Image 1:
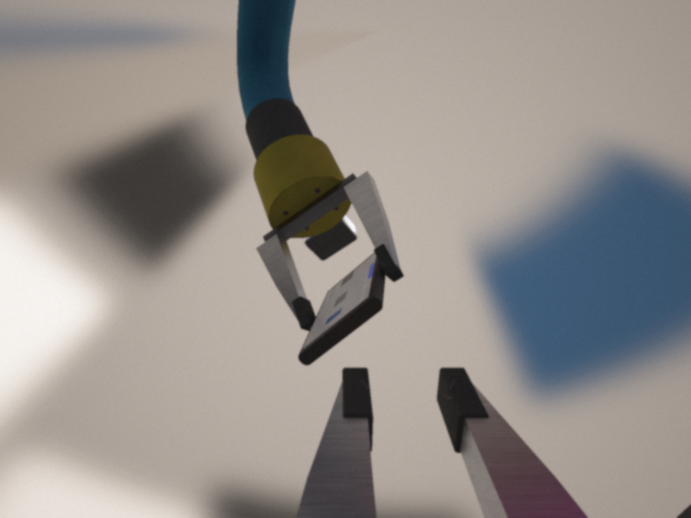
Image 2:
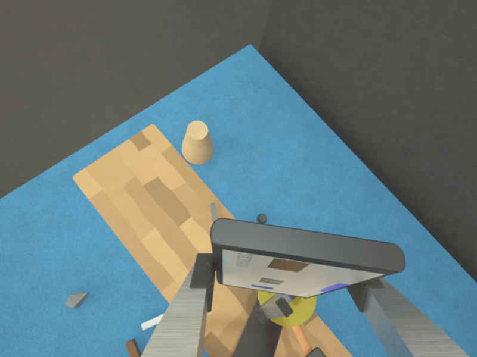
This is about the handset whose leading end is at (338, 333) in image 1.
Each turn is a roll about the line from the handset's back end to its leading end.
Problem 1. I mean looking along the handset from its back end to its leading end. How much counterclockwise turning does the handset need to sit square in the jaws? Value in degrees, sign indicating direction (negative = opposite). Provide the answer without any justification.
8
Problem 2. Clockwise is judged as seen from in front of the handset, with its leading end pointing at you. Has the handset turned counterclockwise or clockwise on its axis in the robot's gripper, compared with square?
counterclockwise
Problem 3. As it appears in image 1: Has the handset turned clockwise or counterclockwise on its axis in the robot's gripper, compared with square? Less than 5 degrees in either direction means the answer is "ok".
counterclockwise
